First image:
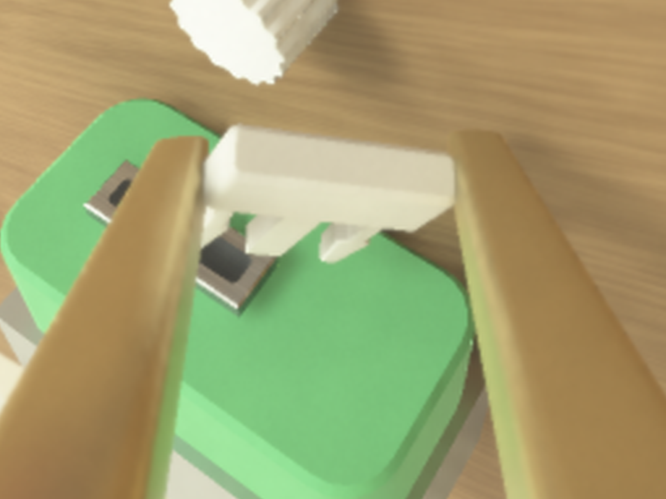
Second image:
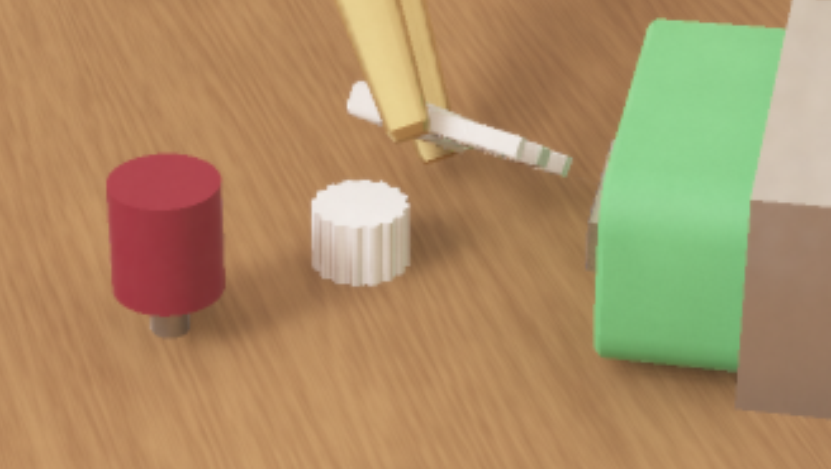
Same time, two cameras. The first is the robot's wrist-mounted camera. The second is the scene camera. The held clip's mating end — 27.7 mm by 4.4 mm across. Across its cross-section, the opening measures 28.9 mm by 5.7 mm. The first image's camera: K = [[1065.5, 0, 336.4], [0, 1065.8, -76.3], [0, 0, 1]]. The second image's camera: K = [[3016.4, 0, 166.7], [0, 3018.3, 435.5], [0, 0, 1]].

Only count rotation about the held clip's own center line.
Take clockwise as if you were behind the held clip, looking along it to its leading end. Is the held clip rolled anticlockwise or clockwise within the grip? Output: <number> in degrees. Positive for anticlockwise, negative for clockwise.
-2

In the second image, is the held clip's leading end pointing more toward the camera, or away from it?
Toward
